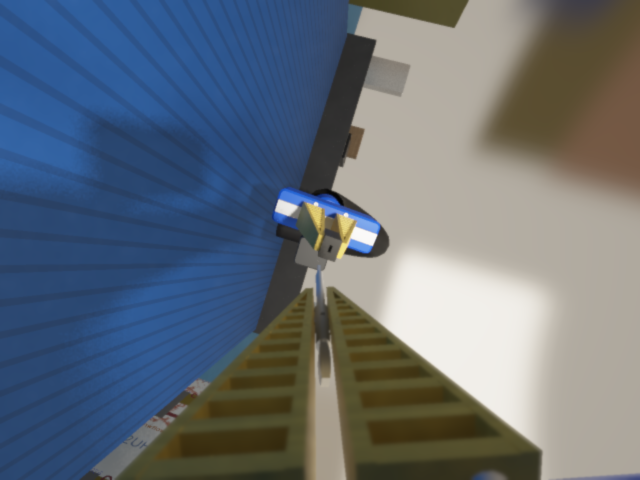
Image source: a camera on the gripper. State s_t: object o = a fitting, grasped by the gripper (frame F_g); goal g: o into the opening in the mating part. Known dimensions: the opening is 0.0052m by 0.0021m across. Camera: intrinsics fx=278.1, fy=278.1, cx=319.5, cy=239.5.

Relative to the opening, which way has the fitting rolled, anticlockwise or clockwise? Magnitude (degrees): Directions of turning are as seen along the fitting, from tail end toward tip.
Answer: Hard to tell from this view: probably between 8.0 deg anticlockwise and 45.0 deg anticlockwise. I'd look again from closer, or from another side.
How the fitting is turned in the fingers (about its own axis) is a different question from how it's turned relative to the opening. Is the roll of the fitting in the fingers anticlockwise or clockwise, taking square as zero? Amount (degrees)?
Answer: Unclear from this view: somewhere between 40.0 deg clockwise and 3.0 deg clockwise. I'd look again from closer, or from another side.
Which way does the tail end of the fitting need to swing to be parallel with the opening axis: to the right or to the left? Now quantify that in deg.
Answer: left, 1.1 deg
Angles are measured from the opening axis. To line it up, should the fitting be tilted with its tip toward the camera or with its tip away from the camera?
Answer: Tilt it 11.7° with its tip away from the camera.
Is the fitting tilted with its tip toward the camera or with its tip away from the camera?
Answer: It's tilted 11.7° with its tip toward the camera.
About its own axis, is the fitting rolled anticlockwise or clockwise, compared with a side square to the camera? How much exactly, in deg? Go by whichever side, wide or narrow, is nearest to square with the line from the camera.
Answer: Hard to tell from this view: probably between 16.0 deg clockwise and 21.0 deg anticlockwise. I'd look again from closer, or from another side.
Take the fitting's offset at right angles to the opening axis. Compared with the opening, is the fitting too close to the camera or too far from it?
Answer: Too far
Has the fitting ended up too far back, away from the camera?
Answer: Yes
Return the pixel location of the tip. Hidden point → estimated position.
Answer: (318, 268)
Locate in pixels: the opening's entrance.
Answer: (330, 248)
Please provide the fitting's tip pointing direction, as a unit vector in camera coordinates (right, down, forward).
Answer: [-0.03, -0.41, 0.91]
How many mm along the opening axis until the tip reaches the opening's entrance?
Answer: Can't tell exactly when looking along the axis: probably 22 to 43 mm. A look from the side would settle it.
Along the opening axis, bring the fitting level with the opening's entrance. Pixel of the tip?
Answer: (318, 254)
